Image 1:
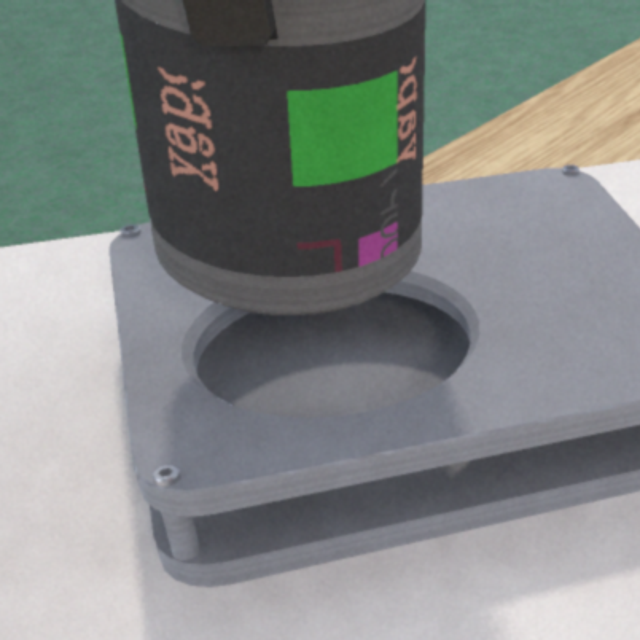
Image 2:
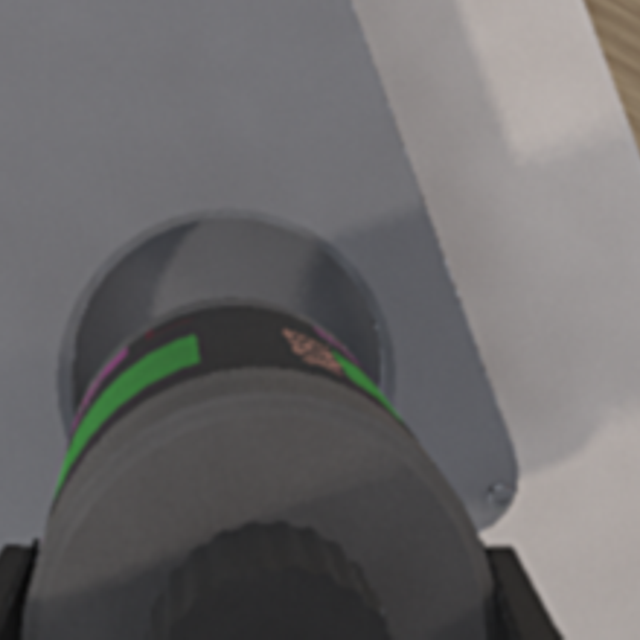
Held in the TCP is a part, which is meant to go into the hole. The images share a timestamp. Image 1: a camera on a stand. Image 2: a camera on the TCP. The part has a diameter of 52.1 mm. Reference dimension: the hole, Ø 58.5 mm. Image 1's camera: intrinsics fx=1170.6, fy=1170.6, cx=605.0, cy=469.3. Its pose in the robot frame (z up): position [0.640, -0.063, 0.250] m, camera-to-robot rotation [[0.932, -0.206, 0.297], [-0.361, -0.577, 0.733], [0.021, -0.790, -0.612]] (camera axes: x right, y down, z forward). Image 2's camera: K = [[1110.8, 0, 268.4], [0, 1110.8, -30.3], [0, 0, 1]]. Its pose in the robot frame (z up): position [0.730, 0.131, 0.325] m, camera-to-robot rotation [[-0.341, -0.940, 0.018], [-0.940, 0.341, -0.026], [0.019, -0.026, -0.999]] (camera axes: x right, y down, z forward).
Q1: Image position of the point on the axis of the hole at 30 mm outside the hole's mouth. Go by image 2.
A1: [223, 444]

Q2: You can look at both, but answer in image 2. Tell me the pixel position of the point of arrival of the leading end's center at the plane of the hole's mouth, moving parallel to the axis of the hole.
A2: [230, 410]

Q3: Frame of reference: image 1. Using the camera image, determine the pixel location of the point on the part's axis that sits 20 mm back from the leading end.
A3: [285, 156]

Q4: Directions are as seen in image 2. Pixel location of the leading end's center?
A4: [228, 456]

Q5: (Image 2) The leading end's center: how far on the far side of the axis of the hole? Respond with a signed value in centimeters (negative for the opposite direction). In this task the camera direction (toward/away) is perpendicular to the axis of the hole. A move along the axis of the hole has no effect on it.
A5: 0.57

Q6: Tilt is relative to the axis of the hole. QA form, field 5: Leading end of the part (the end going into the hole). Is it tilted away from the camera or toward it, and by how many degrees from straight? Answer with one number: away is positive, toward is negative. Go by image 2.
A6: 6°

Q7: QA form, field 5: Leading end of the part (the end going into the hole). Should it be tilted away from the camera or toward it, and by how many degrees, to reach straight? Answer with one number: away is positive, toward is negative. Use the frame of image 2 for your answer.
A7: -6°

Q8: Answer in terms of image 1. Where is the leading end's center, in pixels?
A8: [291, 246]

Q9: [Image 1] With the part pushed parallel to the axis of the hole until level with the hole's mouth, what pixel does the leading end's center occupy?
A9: [305, 334]

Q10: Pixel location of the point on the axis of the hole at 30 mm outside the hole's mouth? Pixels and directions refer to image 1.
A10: [315, 203]

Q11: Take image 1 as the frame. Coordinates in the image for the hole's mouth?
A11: [333, 333]

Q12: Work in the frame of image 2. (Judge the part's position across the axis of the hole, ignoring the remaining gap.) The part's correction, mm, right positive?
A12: -1.0 mm

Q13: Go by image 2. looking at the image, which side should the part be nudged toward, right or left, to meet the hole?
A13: left

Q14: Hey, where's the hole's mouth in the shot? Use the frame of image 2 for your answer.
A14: [226, 378]

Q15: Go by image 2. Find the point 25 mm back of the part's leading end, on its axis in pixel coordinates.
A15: [239, 511]

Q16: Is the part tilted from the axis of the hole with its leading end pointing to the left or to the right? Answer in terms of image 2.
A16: left

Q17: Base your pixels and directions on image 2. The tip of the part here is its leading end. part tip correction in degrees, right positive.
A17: 4

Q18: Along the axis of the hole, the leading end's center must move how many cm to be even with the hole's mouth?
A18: 2.08 cm

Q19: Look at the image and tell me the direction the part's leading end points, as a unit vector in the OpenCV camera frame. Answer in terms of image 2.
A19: [-0.10, 0.12, 0.99]
